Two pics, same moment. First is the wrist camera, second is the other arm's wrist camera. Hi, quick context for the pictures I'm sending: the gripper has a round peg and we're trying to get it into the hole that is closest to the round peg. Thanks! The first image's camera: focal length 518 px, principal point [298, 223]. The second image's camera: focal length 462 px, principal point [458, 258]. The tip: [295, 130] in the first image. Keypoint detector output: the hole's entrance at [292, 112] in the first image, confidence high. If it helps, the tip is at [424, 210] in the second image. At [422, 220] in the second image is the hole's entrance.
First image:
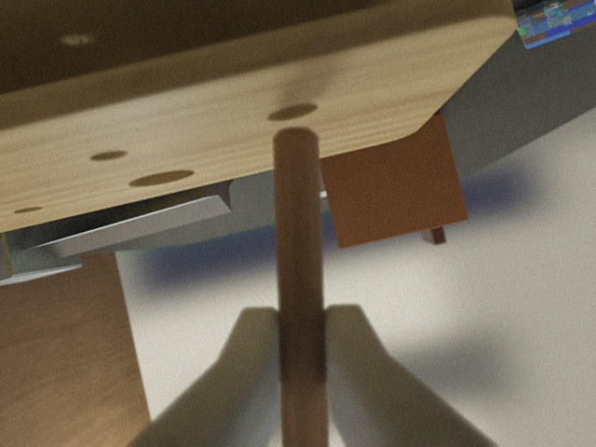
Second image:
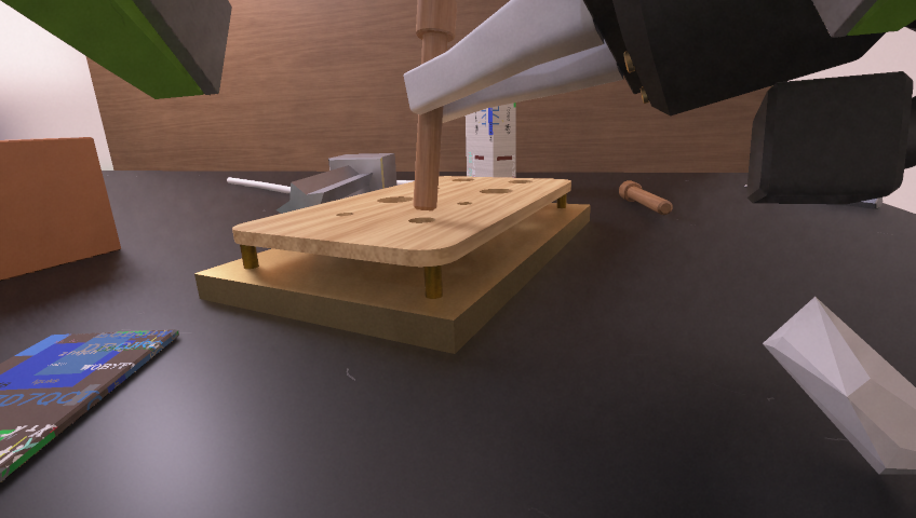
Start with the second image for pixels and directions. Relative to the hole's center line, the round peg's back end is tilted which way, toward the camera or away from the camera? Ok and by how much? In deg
away, 9°
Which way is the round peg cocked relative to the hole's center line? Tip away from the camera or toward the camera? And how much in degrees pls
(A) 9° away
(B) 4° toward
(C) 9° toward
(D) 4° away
C
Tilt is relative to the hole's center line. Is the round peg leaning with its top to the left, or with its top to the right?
Top to the right
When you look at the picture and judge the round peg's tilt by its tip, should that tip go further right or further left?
The tip should go further right.
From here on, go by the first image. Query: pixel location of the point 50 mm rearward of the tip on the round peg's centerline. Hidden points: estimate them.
[304, 419]
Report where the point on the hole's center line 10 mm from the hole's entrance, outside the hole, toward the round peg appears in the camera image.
[305, 167]
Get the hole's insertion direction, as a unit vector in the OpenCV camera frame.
[-0.23, -0.97, 0.04]
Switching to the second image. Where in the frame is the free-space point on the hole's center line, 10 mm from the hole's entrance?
[420, 191]
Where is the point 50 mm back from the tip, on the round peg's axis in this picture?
[434, 57]
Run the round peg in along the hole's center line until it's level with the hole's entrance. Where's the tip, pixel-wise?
[425, 220]
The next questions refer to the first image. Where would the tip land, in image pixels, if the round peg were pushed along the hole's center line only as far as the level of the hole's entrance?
[291, 111]
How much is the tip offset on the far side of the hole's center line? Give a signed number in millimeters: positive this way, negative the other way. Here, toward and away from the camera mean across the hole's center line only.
-1.1
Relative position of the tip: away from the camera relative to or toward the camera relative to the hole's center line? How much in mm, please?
toward, 1.1 mm
